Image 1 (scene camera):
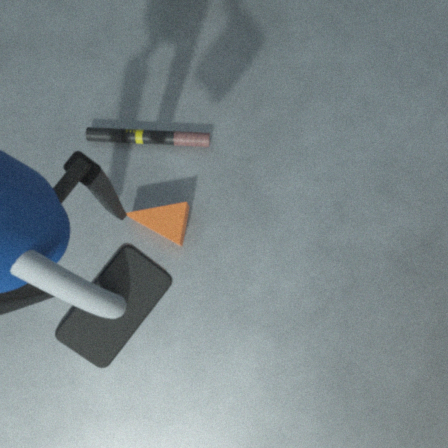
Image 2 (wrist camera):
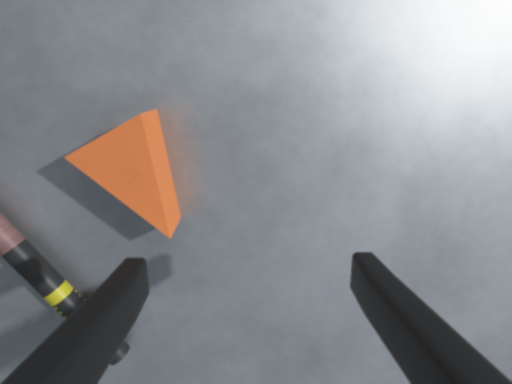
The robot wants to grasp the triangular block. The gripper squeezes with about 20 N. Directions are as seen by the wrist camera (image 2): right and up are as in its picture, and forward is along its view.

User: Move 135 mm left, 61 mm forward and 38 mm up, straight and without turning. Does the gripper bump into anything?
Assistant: Yes

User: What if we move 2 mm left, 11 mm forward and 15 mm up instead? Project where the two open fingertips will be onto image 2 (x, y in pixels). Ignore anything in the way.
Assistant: (151, 233) and (339, 228)

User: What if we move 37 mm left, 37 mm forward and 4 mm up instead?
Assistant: (92, 248) and (252, 245)

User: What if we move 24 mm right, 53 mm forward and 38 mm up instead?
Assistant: (225, 178) and (369, 175)

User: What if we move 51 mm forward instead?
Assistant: (178, 253) and (324, 249)
